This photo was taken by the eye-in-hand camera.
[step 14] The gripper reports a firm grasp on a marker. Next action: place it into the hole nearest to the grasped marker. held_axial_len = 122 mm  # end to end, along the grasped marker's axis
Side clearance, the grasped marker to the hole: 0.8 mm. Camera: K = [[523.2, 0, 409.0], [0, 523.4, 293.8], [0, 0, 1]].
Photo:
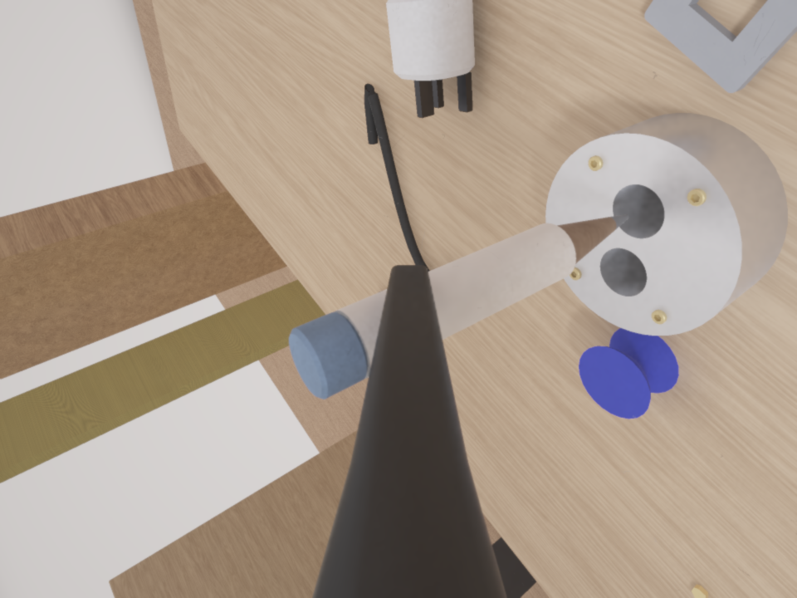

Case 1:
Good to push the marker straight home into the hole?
Yes. It's lined up and straight, so push it straight in.
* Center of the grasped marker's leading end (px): (626, 216)
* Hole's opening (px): (637, 211)
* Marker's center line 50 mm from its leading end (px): (523, 264)
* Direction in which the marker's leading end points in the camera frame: [0.81, -0.35, 0.47]
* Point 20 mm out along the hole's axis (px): (602, 230)
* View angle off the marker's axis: 38°
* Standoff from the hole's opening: 6.0 mm
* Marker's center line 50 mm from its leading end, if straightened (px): (527, 269)
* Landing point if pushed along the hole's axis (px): (636, 211)
